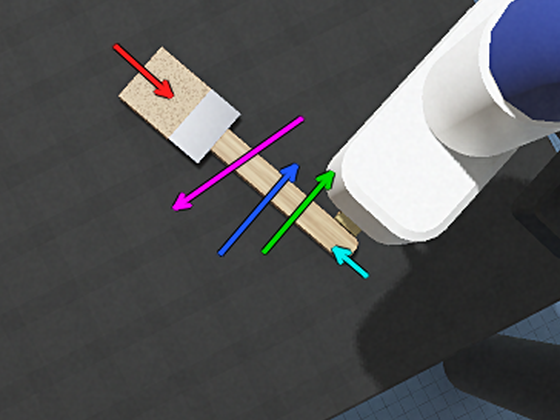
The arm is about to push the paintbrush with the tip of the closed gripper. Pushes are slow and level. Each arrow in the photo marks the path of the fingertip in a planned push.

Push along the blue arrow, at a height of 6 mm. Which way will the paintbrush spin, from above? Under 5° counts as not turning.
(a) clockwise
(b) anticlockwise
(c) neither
b
